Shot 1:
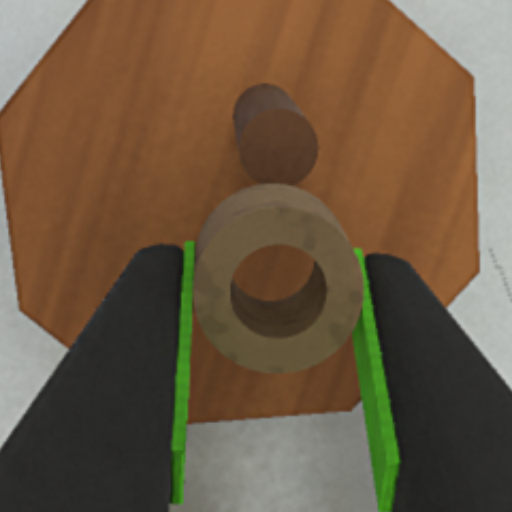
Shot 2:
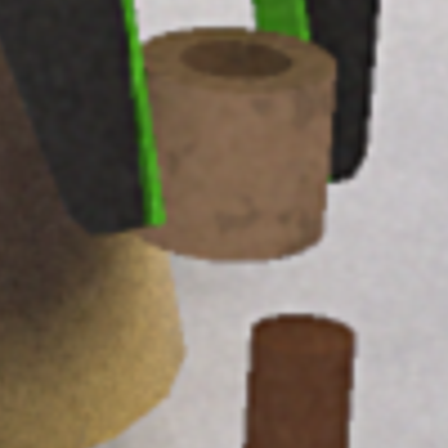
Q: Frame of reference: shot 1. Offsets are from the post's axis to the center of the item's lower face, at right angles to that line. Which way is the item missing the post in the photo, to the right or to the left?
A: It's missing it to the left.
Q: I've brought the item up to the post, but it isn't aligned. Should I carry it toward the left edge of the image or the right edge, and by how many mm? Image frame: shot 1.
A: The right edge, 0.9 mm
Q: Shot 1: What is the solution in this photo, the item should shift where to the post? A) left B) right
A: B
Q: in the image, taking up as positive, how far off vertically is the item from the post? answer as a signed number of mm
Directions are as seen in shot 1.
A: -10.3 mm
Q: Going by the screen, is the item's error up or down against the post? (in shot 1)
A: The error is down on the screen.
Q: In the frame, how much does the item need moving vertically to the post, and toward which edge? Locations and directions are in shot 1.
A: 10.3 mm, toward the top edge
